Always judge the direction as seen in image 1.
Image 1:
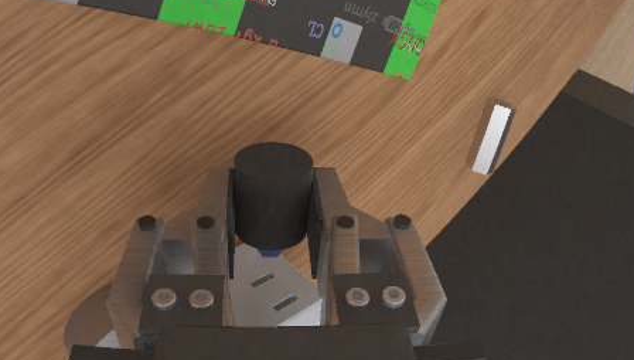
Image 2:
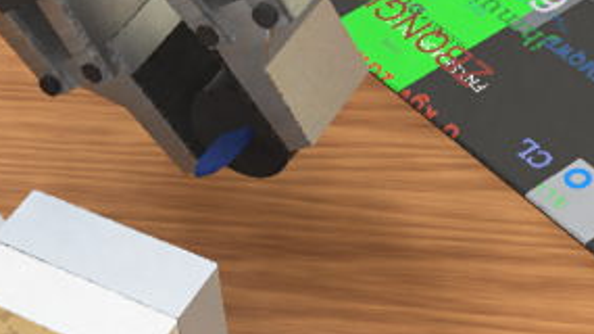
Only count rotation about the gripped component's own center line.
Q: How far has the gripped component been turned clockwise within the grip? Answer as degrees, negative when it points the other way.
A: 1
